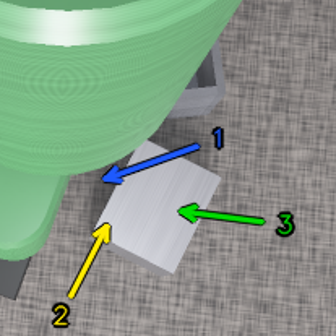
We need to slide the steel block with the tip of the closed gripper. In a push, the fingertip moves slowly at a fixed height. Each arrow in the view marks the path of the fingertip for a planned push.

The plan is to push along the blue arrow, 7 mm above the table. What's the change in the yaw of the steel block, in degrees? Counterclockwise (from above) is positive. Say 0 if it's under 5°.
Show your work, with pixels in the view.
The push goes from [197, 146] to [105, 178].
In the view, it goes mostly left.
The center of mass is at [152, 209].
The push's line passes above the center of mass.
Pushing left, above the center of mass, turns it counterclockwise.
Answer: 38
